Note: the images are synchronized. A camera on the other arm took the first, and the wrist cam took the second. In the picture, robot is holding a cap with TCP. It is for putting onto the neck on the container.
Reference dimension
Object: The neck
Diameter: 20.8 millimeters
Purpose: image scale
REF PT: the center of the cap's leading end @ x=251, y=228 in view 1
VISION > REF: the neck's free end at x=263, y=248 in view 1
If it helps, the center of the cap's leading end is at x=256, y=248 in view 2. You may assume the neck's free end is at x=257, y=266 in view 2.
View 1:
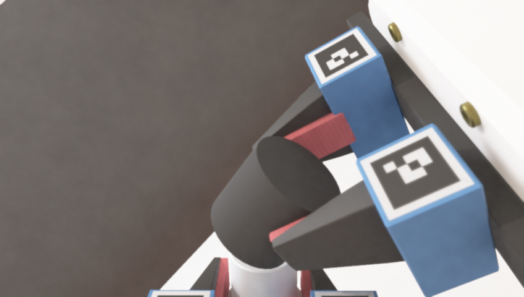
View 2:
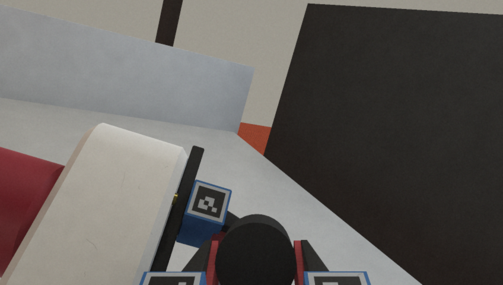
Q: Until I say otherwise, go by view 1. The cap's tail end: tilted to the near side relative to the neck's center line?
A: yes
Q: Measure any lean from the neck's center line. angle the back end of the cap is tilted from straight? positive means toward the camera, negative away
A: +13°
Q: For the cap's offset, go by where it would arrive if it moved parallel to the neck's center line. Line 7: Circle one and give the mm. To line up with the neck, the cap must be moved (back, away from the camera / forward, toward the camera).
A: Back, away from the camera, 3.4 mm
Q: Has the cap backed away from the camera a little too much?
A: No
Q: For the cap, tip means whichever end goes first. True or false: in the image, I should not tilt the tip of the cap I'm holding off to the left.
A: True
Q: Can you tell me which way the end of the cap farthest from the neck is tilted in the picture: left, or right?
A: Right
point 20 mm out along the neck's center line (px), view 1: x=262, y=190
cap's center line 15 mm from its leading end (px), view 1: x=280, y=195
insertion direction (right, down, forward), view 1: [0.02, 0.92, 0.40]
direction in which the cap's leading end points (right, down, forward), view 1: [-0.53, 0.69, 0.50]
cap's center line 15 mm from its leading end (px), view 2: x=256, y=257
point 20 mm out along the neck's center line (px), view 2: x=273, y=250
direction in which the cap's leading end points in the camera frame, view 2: [0.03, 0.07, 1.00]
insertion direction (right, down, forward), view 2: [-0.28, 0.54, 0.79]
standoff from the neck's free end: 9.5 mm
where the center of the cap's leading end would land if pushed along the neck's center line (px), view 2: x=250, y=255
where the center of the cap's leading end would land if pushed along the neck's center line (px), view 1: x=252, y=255
